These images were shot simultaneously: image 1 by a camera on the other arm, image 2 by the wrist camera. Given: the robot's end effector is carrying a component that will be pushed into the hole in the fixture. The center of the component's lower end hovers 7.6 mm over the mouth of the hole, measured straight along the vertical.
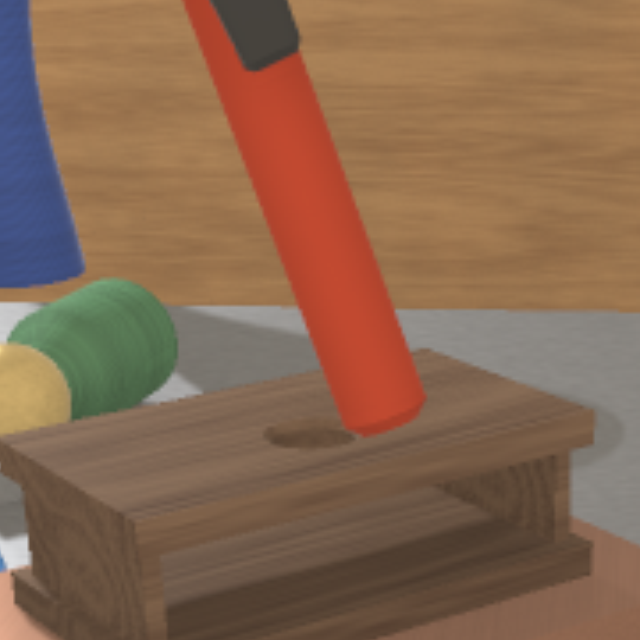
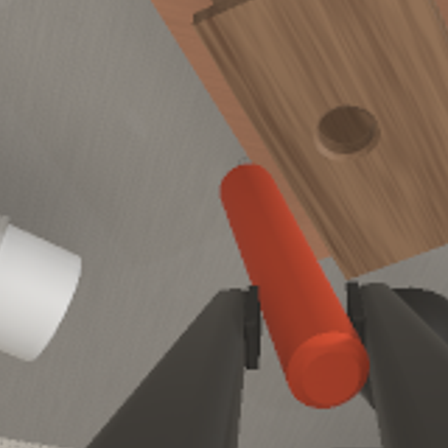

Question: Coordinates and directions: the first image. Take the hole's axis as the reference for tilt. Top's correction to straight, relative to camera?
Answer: 9° toward the camera.
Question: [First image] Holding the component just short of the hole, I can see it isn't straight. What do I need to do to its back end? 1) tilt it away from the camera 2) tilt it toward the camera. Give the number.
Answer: 2
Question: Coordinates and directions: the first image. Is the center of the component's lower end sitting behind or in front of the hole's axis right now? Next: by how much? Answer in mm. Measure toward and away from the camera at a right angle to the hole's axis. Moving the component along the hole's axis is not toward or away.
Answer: 21.3 mm in front
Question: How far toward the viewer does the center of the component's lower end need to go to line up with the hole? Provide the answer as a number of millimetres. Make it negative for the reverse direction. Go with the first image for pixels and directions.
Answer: -21.3
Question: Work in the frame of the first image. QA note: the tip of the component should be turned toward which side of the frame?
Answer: Left
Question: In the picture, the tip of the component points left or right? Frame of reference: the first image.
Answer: right
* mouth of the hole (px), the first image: [313, 433]
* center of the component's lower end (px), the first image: [390, 425]
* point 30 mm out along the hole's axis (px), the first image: [303, 235]
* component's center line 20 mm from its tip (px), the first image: [339, 289]
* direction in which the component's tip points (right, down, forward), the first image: [0.34, 0.90, 0.28]
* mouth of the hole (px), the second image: [346, 134]
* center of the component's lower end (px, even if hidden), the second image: [246, 187]
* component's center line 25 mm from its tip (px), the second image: [265, 231]
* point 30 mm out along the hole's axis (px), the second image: [356, 221]
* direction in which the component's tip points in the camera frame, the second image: [-0.22, -0.24, 0.95]
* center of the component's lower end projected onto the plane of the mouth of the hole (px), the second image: [246, 166]
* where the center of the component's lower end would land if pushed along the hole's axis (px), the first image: [391, 476]
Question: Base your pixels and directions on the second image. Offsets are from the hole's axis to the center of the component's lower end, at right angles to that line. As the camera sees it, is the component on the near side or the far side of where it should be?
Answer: the far side
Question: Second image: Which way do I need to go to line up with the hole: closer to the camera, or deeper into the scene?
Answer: Closer to the camera.
